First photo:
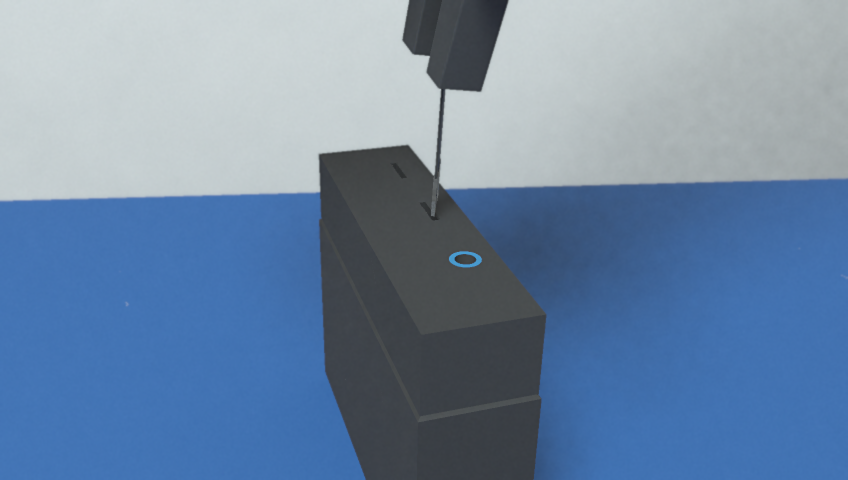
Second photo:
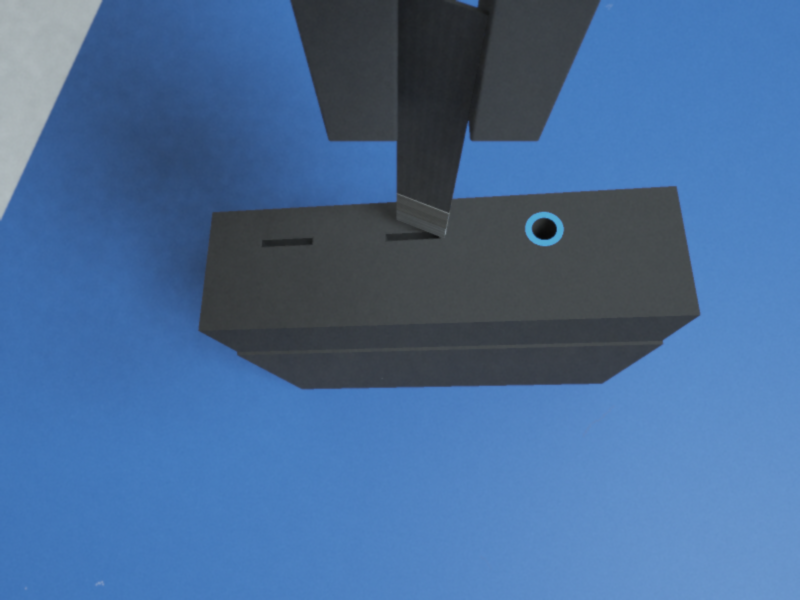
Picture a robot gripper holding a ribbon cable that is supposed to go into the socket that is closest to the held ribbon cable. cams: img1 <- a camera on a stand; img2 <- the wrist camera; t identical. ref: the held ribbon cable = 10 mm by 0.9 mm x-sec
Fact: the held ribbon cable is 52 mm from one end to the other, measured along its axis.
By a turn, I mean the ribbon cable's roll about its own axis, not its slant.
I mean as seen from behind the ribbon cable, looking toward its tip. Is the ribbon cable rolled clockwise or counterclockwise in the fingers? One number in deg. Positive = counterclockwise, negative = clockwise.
-23
